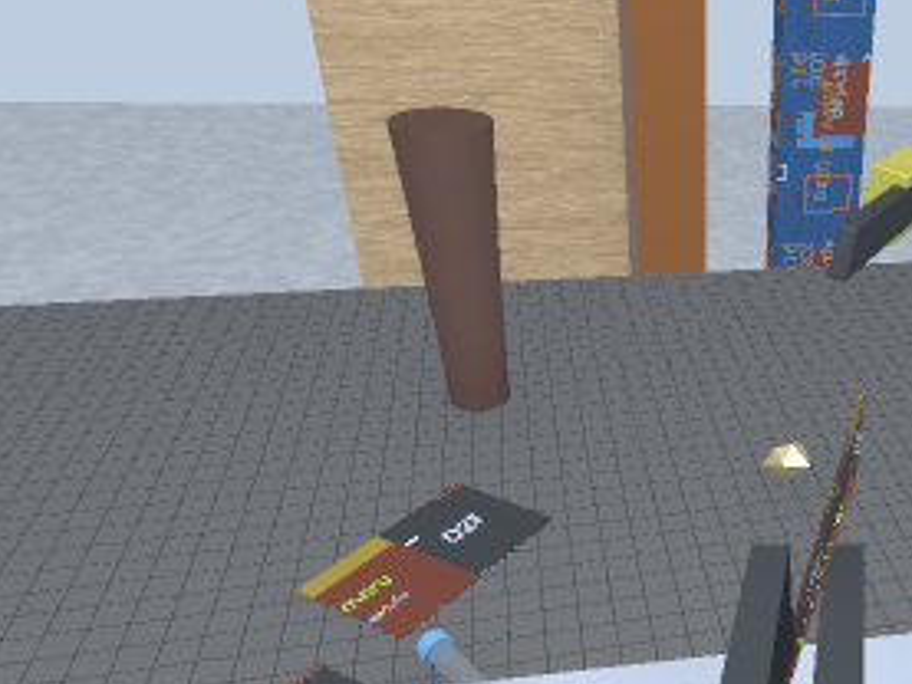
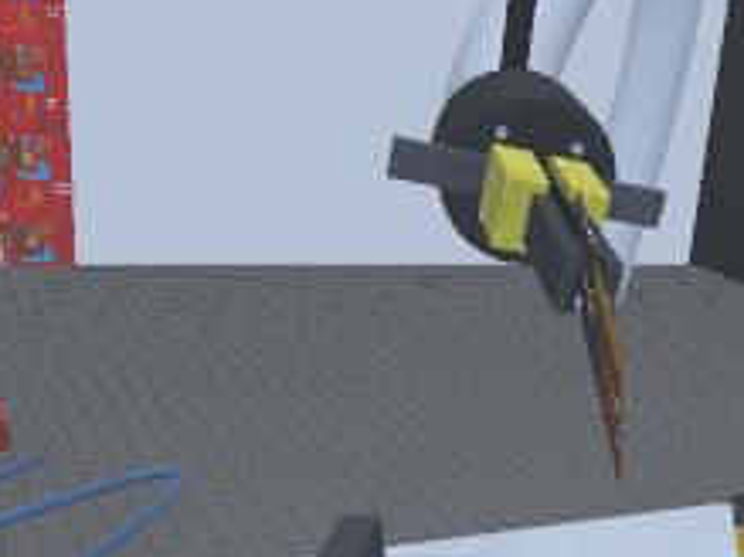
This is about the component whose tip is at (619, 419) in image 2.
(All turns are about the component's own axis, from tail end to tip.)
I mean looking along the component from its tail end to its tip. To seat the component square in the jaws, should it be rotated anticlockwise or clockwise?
Anticlockwise
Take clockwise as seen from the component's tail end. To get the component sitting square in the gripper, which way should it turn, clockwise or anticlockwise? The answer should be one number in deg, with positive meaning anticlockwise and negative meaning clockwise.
18
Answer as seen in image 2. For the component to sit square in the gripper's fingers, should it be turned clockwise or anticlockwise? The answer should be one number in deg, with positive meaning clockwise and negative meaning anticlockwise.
18
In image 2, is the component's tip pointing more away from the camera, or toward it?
Toward
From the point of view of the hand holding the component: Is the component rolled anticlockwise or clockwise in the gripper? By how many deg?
18° clockwise
